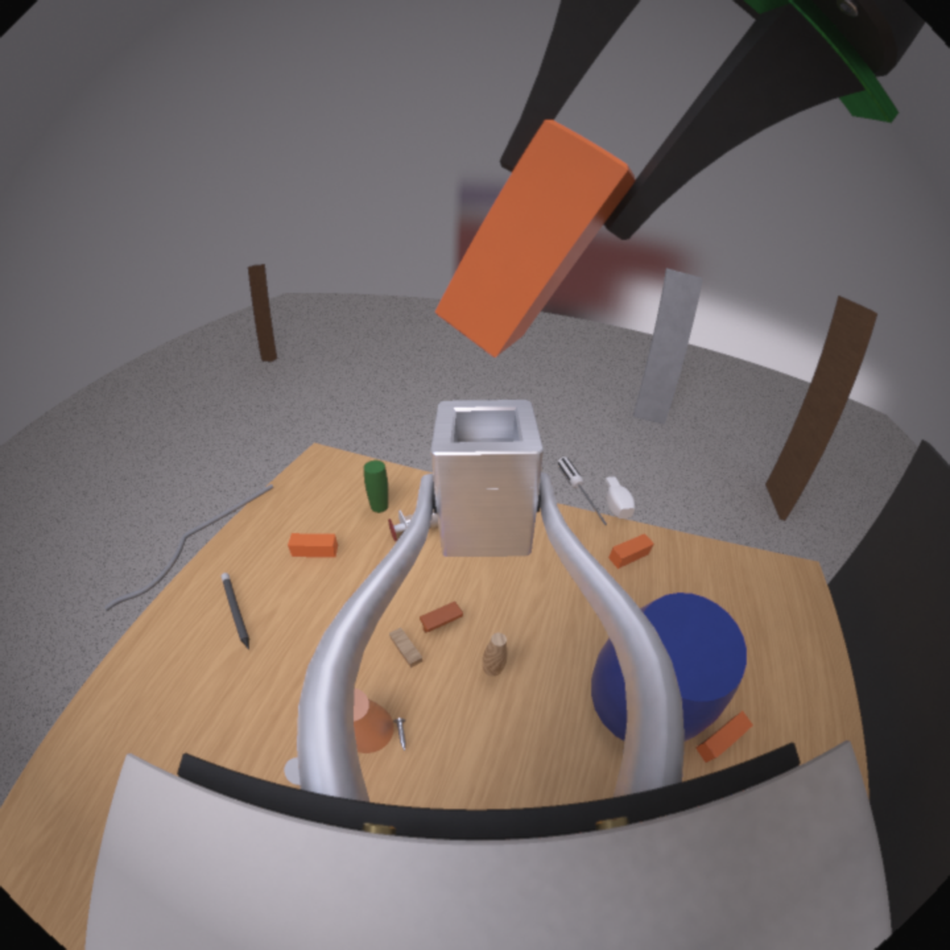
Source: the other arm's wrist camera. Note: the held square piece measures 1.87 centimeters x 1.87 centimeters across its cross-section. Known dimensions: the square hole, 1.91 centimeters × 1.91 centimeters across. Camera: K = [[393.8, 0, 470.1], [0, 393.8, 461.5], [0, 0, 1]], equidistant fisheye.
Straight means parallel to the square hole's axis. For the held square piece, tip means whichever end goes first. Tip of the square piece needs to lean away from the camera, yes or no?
No

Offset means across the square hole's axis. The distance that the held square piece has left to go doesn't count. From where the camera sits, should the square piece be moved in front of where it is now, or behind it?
behind

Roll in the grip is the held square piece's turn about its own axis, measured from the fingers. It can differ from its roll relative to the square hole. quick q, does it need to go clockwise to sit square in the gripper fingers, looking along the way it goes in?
no

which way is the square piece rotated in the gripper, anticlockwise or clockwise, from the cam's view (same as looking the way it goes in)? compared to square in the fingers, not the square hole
clockwise

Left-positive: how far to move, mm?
-1 mm

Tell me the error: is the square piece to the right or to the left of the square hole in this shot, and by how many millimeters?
To the left, 1 millimeter

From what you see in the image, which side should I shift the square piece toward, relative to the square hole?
The right

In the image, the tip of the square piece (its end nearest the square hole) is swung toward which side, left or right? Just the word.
left

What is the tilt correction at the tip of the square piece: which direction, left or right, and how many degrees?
Right, 28°

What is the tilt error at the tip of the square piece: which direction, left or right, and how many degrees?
Left, 28°

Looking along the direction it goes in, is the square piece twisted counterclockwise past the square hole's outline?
No.
